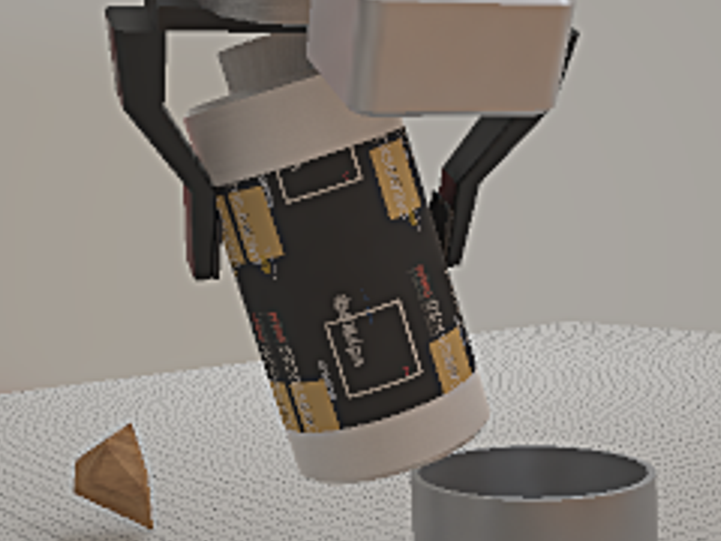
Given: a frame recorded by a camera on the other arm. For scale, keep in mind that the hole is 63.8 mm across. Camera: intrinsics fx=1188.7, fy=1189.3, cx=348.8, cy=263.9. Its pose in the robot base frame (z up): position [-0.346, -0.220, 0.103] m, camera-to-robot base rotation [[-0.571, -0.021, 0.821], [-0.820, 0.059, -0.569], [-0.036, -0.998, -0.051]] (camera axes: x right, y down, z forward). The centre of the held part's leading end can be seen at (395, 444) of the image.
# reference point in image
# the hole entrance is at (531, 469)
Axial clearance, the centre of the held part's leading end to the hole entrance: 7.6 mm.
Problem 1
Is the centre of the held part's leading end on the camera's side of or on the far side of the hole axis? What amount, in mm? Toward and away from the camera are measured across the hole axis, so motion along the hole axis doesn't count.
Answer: Unclear from this view: probably between 1.0 mm to the camera's side and 14.0 mm to the far side. A closer look or another angle would help.
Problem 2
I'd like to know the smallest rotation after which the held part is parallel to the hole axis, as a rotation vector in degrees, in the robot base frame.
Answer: [16, -4, 0]
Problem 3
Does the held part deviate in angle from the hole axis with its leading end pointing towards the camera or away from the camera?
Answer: away
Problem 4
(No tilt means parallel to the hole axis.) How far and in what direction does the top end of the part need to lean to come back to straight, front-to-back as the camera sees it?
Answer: 7° away from the camera
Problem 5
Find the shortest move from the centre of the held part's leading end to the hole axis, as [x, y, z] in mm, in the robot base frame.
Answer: [-26.1, -27.7, 0.0]
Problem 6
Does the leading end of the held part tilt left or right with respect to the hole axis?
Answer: right
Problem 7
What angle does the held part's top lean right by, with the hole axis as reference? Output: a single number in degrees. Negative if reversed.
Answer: -15
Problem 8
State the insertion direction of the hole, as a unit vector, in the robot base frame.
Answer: [0.00, 0.00, -1.00]
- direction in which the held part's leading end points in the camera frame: [0.30, 0.94, 0.14]
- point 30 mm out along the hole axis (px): (528, 363)
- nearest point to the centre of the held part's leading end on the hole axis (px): (530, 443)
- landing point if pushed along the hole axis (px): (396, 470)
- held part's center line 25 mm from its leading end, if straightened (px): (392, 356)
